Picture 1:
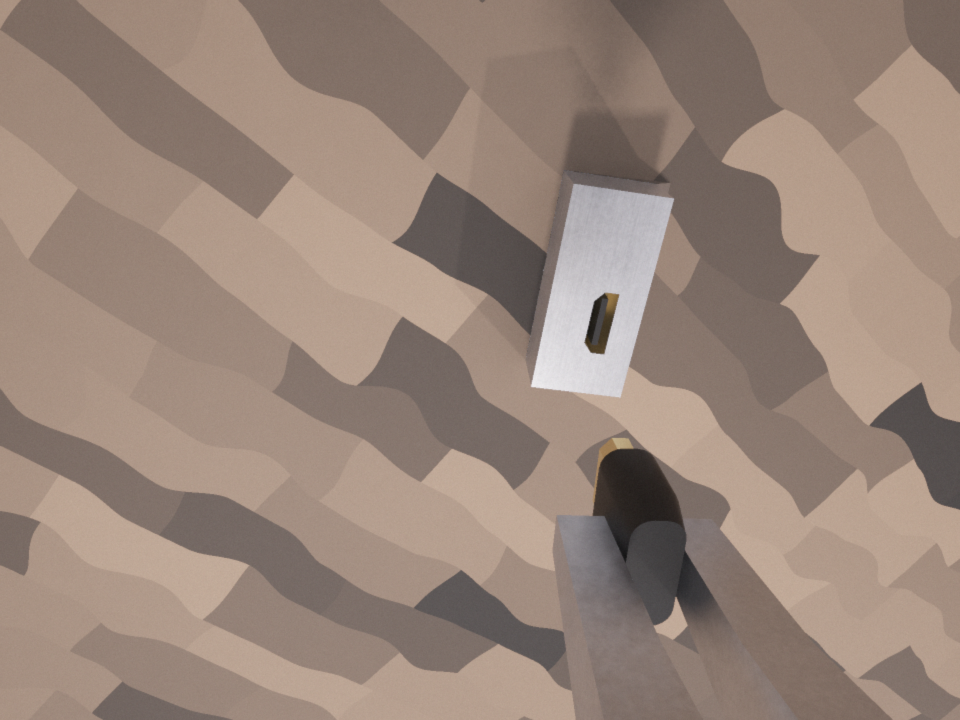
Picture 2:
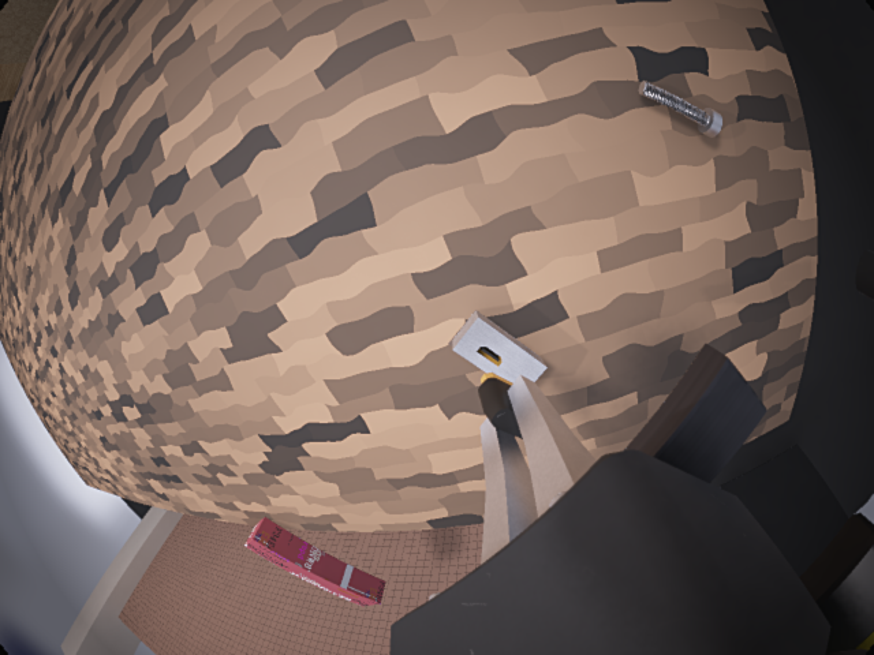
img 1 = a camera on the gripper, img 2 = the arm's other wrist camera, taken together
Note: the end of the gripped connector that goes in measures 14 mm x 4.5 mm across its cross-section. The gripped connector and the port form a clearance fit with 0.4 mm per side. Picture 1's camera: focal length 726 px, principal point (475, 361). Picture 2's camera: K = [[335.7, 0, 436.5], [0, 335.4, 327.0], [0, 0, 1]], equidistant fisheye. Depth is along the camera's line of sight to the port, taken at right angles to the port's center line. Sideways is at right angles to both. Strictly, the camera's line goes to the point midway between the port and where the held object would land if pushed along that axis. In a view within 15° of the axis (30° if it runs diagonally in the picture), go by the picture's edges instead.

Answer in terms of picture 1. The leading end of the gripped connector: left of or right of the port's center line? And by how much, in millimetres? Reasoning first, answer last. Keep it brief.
Leading end at (609, 474), port at (600, 323)
Gap along the axis ≈ 48.0 mm
Pushed straight in, it lands at (566, 352)
Its miss has a component of 42.5 px left
Scale that way ≈ 4.52 px/mm
Offset = 42.5 / 4.52 = 9.4 mm
Answer: 9.4 mm left

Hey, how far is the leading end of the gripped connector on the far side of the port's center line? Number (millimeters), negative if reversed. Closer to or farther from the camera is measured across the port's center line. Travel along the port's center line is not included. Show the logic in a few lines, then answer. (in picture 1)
Picture 1: leading end at (609, 474), port at (600, 323)
Picture 2: leading end at (499, 382), port at (490, 355)
Let g be the gap along the axis, d the offset away from picture 1's camera, and s the offset to the right in picture 1
s ≈ -9.4 mm
In picture 1 it looks 23.3 mm out along the axis: 0.43 g + 0.9 d + 0.06 s = 23.3
In picture 2 it looks 10.3 mm out along the axis: 0.41 g - 0.34 d + 0.85 s = 10.3
Solving: g = 47.7 mm, d = 3.7 mm
Answer: 3.7

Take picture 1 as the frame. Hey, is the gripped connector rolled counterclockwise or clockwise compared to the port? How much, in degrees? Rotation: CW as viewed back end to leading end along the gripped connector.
5° counterclockwise

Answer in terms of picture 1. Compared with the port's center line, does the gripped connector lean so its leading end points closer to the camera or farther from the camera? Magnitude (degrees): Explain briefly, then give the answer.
If it were straight, the gripped connector would be seen about 37° from end-on
It's seen about 32° from end-on
Its back end leans 37 - 32 = 5° closer to the camera, so its leading end points farther from the camera
Answer: 5° farther

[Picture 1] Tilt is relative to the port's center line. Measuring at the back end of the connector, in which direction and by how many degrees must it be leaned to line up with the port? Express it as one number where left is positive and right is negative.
+2°

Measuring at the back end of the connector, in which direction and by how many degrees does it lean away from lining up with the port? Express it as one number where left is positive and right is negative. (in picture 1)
-2°
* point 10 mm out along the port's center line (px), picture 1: (609, 342)
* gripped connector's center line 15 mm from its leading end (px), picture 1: (630, 526)
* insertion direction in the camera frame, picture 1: [-0.03, -0.43, 0.90]
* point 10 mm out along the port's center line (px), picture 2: (493, 363)
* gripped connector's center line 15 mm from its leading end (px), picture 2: (508, 404)
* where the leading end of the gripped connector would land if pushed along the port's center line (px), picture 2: (485, 337)
